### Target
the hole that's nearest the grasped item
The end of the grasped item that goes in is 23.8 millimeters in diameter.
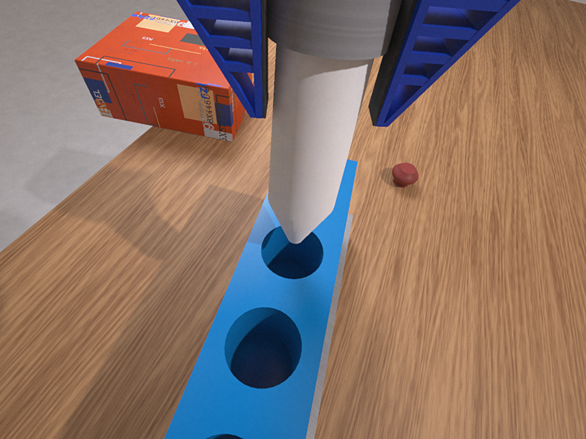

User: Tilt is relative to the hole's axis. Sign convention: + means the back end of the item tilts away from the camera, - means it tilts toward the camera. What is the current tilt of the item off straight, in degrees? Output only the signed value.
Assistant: +9
